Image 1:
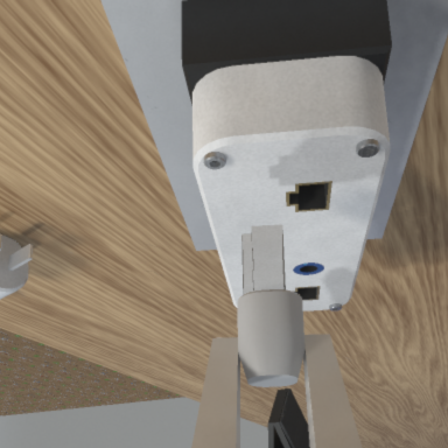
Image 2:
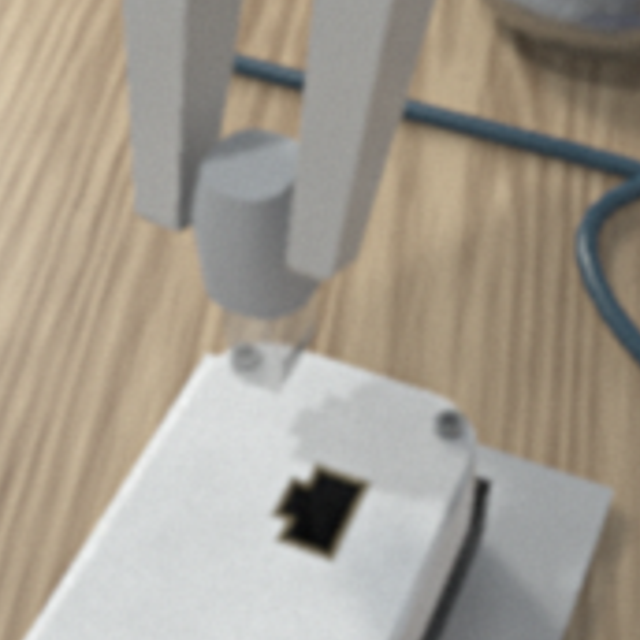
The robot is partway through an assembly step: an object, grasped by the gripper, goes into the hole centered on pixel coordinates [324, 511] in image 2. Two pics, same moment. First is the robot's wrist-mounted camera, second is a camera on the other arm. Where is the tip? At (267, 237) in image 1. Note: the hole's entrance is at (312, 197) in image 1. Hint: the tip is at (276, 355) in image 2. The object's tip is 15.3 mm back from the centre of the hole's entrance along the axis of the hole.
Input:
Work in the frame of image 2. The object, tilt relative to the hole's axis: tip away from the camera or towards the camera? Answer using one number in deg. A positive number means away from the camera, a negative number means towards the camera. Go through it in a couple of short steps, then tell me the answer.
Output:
If it were straight, the object would be seen about 39° from end-on
It's seen about 40° from end-on
Its tail end leans 40 - 39 = 1° away from the camera, so its tip points towards the camera
Answer: -1
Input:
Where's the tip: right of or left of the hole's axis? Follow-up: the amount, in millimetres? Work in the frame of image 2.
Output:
left, 4.2 mm
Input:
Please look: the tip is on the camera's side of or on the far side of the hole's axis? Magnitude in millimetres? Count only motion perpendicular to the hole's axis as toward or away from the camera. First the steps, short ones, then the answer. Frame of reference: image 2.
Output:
Image 2: tip at (276, 355), hole at (324, 511)
Image 1: tip at (267, 237), hole at (312, 197)
Let g be the gap along the axis, d the offset away from image 2's camera, and s the offset to the right in image 2
s ≈ -4.2 mm
In image 2 it looks 20.9 mm out along the axis: 0.52 g + 0.85 d + 0.02 s = 20.9
In image 1 it looks 7.4 mm out along the axis: 0.87 g - 0.44 d - 0.21 s = 7.4
Solving: g = 15.3 mm, d = 15.4 mm
Answer: far side, 15.4 mm
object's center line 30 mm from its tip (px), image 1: (272, 370)
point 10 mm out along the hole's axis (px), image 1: (315, 234)
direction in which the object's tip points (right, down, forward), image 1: [-0.02, -0.96, 0.27]
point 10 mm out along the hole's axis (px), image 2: (321, 470)
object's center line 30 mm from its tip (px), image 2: (255, 179)
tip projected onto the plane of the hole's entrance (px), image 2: (284, 422)
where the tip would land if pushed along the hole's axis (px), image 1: (264, 175)
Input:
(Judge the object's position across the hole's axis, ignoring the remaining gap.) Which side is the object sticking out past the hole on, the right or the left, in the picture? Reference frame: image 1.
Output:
left
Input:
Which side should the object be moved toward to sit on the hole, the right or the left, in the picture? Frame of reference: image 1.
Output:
right
